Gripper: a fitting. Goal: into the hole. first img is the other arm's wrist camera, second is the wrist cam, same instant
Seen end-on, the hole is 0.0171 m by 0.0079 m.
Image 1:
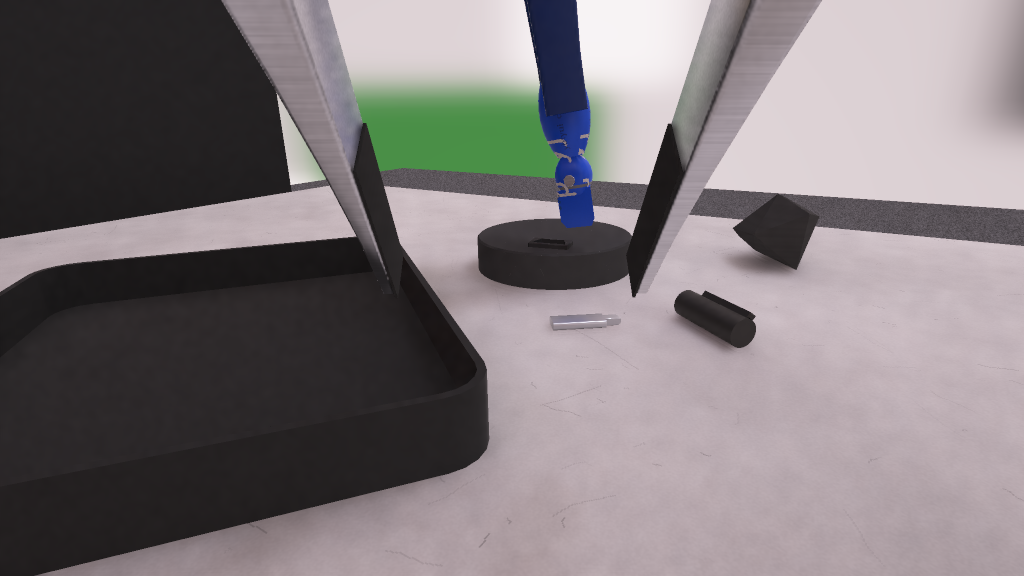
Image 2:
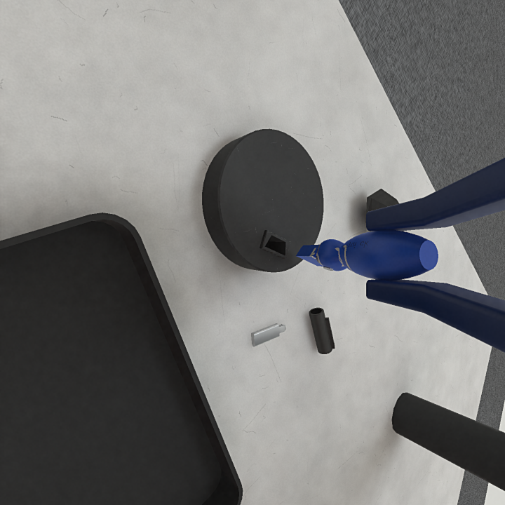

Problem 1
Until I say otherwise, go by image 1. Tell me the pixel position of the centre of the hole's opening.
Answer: [550, 241]

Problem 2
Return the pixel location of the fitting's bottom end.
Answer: [580, 225]

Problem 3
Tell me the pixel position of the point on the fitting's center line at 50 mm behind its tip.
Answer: [565, 119]

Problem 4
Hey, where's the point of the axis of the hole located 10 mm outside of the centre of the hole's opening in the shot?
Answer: [550, 221]

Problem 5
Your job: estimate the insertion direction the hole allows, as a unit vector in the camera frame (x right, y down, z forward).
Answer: [0.02, 0.94, 0.34]

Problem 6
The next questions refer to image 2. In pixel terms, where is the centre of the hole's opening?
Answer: [277, 244]

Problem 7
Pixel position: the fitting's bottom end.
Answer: [305, 255]

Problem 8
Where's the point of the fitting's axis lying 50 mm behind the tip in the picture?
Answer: [376, 255]

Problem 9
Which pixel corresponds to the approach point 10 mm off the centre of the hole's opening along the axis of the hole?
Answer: [289, 245]

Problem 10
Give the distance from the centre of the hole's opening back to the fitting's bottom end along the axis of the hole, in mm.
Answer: 9 mm

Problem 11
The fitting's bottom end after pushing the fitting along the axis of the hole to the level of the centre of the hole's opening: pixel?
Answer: [294, 254]

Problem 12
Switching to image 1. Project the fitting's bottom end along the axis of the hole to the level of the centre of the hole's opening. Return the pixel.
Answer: [580, 243]

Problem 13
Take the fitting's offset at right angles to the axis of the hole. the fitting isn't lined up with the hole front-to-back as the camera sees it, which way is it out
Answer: forward, toward the camera

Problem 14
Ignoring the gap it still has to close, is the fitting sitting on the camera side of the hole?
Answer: Yes

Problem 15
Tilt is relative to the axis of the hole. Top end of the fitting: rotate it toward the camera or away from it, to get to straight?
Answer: Toward

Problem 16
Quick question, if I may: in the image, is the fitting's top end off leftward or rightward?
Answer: It is off 10° leftward.

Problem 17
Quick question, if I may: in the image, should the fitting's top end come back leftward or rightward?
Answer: It should come back 10° rightward.
